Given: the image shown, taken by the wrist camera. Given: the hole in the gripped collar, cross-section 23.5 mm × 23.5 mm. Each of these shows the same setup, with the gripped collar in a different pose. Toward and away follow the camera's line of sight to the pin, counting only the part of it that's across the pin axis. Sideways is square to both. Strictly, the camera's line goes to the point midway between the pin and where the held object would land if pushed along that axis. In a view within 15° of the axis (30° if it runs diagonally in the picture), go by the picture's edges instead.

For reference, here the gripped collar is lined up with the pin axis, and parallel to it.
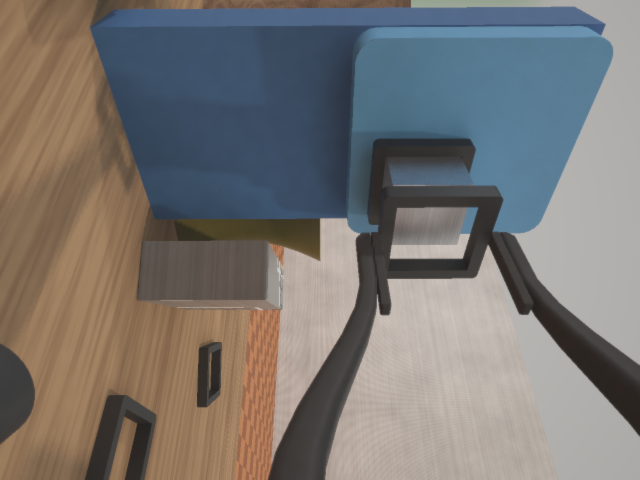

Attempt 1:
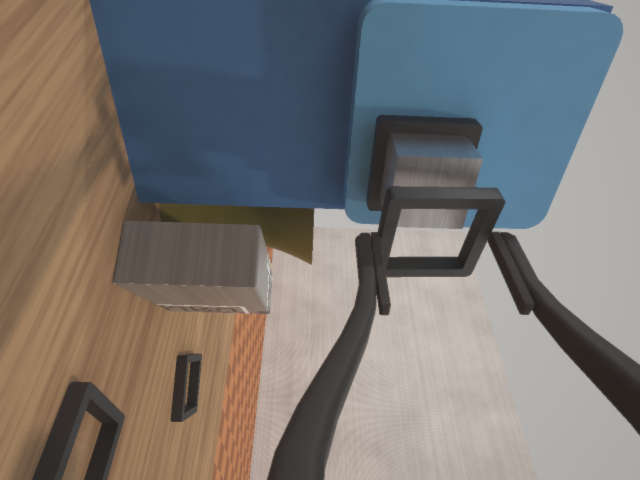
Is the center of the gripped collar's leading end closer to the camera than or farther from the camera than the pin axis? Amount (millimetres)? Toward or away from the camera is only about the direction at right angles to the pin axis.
Farther, 8.6 mm
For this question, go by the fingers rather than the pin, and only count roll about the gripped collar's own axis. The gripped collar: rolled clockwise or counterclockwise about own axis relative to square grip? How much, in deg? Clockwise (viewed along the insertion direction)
Clockwise, 4°

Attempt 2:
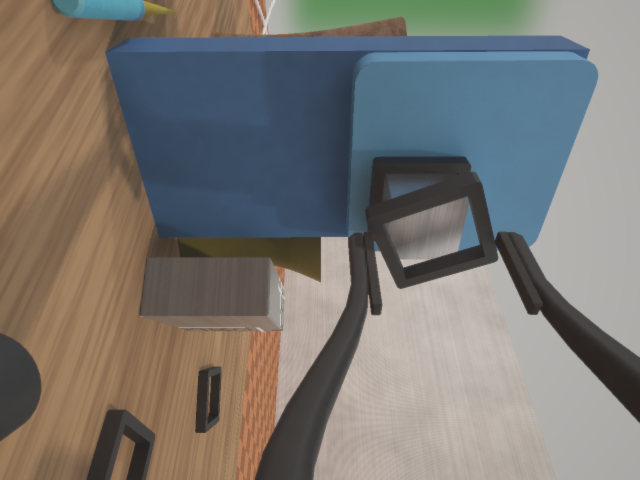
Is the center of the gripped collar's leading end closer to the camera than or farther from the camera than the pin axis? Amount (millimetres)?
Closer, 4.5 mm
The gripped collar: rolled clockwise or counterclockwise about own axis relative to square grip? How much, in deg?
Counterclockwise, 23°

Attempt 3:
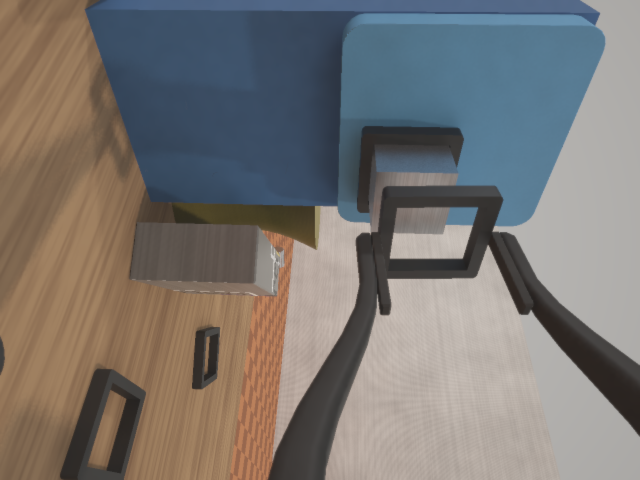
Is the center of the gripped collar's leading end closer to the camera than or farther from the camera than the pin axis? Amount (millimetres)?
Farther, 3.8 mm
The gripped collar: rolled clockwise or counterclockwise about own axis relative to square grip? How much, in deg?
0°

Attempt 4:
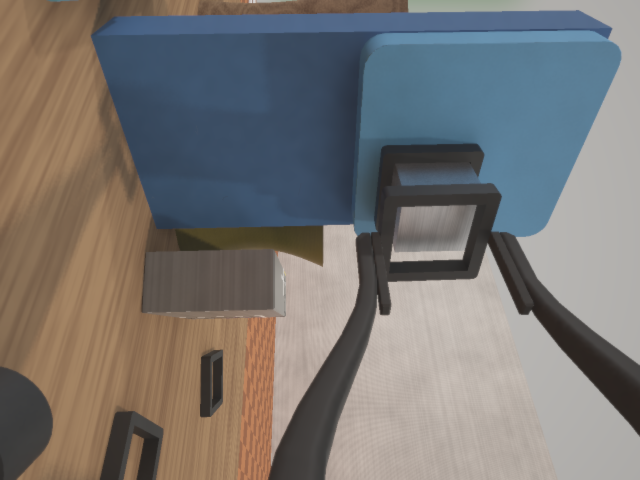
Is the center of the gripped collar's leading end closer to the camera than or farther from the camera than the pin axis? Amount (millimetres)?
Closer, 1.8 mm
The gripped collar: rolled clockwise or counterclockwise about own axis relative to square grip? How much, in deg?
0°

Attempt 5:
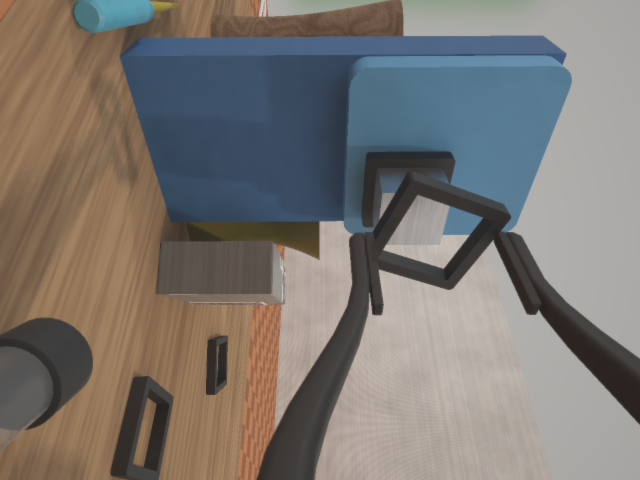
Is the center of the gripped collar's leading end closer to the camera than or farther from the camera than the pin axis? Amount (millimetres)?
Closer, 11.3 mm
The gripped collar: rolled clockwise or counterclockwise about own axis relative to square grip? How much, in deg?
Clockwise, 21°

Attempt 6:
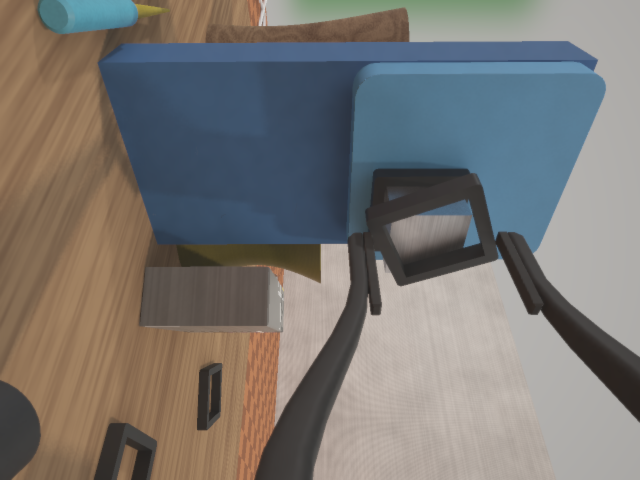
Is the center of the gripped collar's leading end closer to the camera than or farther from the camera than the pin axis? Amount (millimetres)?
Closer, 7.4 mm
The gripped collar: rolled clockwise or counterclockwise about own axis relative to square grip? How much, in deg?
Counterclockwise, 24°
